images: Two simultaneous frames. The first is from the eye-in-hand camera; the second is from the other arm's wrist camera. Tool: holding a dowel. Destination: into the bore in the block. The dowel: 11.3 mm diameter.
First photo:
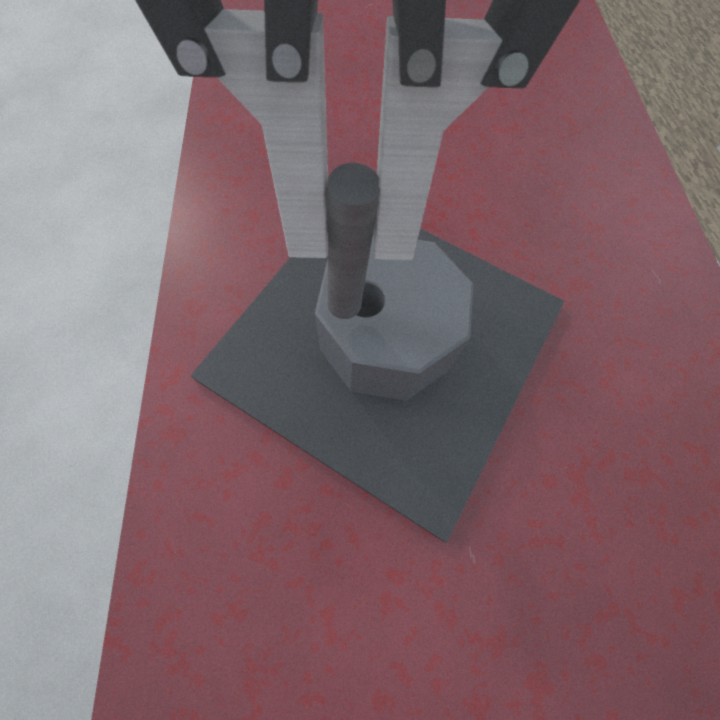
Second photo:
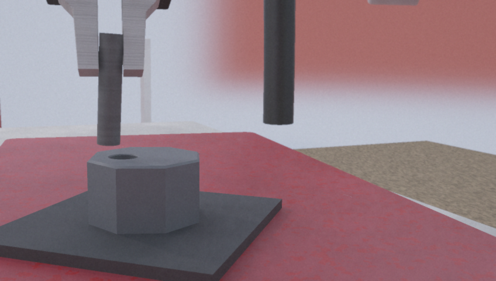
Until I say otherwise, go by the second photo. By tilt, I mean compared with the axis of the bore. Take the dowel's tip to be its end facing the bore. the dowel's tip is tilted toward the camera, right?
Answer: no

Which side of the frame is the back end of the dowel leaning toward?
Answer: Right

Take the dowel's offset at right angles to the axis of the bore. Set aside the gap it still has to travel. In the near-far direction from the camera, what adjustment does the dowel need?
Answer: Move it farther from the camera.

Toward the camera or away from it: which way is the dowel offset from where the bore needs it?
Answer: Toward

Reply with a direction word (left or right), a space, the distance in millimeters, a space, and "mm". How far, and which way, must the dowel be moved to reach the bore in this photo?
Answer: right 7 mm

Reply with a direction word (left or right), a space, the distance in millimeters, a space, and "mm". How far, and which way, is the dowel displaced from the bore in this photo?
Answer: left 7 mm
